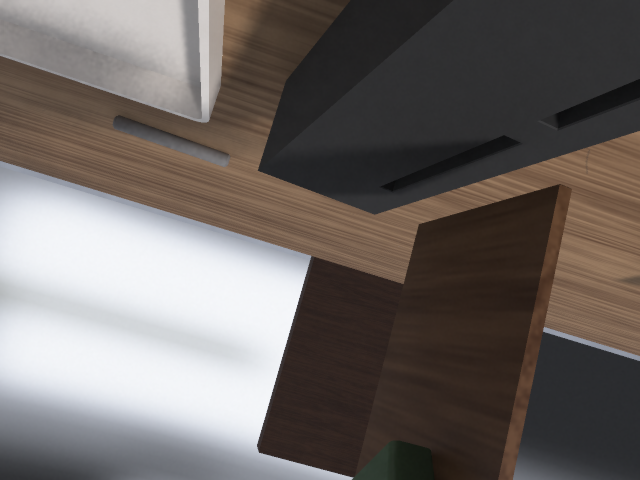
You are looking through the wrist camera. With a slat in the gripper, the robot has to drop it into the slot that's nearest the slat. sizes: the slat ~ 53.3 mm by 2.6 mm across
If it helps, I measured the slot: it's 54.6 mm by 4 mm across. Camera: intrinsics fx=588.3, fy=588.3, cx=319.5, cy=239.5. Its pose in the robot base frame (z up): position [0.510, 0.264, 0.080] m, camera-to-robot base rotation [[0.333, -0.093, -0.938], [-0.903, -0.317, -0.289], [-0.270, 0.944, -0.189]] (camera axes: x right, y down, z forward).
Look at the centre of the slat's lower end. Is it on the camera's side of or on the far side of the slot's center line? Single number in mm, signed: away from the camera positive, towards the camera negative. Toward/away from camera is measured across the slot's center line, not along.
-6.3
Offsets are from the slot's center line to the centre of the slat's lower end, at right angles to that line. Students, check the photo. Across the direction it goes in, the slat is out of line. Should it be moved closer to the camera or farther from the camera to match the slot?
Farther
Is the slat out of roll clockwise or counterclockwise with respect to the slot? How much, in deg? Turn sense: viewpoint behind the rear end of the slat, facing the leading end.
2 degrees counterclockwise
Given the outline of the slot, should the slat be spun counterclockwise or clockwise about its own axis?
Clockwise
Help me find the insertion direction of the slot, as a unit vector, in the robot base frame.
[0.00, 0.00, -1.00]
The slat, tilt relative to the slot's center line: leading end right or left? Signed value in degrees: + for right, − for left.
0
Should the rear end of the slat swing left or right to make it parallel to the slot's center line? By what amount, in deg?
0 degrees
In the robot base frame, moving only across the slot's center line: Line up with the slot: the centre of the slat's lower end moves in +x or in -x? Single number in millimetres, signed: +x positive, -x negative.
-10.9
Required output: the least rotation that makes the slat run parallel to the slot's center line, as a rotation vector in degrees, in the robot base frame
[0, 0, 0]
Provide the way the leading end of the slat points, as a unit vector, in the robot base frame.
[0.00, 0.00, -1.00]
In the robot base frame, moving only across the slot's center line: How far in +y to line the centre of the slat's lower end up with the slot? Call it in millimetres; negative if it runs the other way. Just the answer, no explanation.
6.8
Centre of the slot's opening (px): [437, 169]
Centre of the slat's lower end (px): [480, 209]
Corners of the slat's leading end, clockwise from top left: [418, 223], [560, 183], [572, 188], [427, 226]
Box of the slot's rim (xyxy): [380, 135, 521, 192]
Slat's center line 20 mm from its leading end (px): [459, 298]
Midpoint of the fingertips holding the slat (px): [410, 478]
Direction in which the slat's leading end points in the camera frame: [0.27, -0.94, 0.19]
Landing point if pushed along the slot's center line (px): [489, 170]
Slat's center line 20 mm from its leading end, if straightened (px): [459, 298]
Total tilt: 0 degrees
